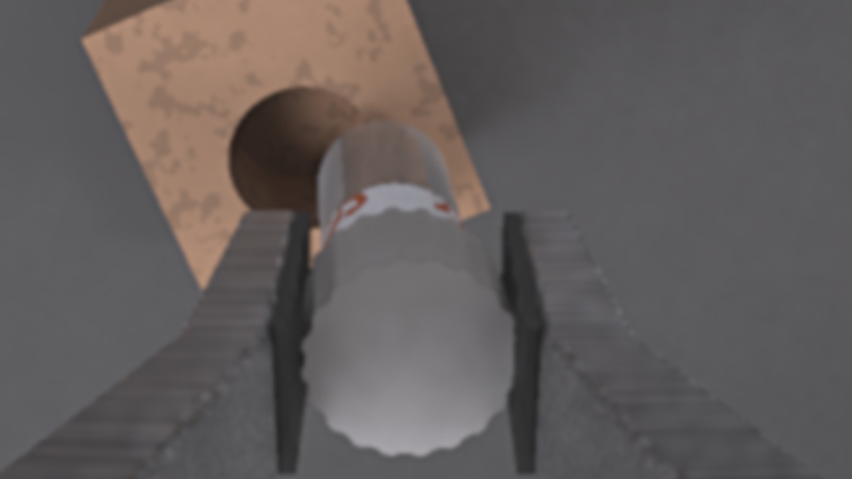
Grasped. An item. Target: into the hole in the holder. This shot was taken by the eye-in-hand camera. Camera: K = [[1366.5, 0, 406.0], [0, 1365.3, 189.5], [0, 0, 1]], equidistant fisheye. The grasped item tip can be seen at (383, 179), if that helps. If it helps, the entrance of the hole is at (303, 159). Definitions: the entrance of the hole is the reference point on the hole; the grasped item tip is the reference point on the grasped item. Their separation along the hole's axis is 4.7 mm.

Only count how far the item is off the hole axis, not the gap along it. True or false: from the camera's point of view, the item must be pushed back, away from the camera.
False
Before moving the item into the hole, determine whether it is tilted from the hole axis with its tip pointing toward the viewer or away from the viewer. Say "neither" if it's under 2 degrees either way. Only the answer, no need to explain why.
neither
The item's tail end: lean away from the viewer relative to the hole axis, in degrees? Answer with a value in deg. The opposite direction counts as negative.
1
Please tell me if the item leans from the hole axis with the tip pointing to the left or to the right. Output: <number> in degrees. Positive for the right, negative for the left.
2
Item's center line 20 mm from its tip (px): (394, 249)
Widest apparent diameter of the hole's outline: 151 px
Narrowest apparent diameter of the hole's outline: 143 px
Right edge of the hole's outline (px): (377, 145)
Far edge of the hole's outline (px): (316, 229)
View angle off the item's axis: 20 degrees
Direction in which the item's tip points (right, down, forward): [-0.07, -0.34, 0.94]
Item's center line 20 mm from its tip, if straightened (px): (401, 245)
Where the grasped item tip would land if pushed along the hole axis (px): (379, 166)
